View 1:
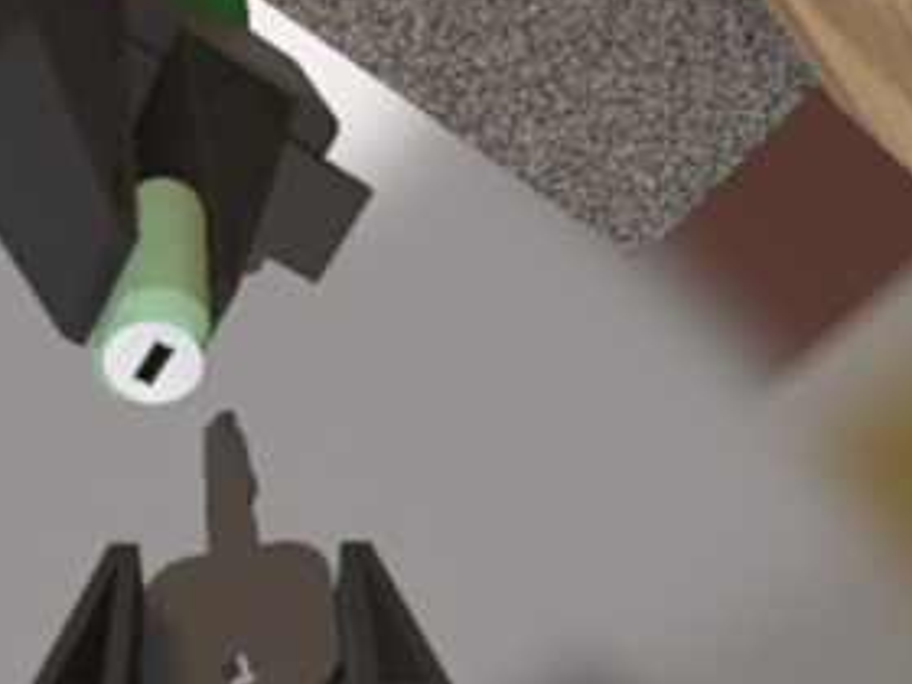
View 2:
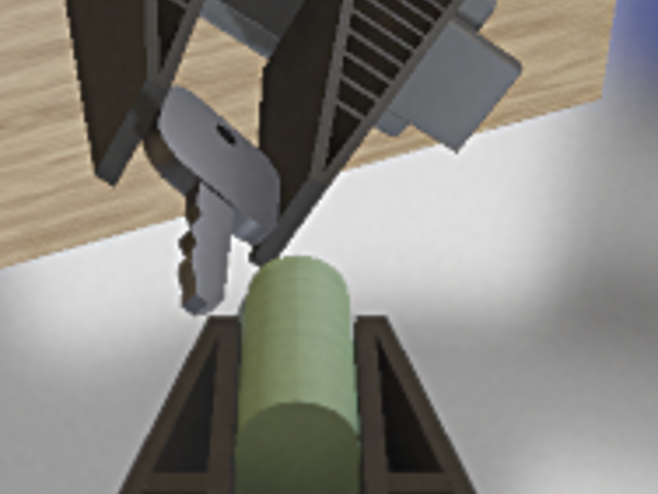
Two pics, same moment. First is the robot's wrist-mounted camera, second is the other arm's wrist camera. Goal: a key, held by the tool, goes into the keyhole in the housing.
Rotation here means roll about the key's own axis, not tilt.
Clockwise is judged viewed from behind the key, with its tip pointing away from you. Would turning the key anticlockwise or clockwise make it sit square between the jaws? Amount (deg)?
11° clockwise
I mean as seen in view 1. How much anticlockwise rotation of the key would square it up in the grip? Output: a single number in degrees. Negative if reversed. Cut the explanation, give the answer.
-11
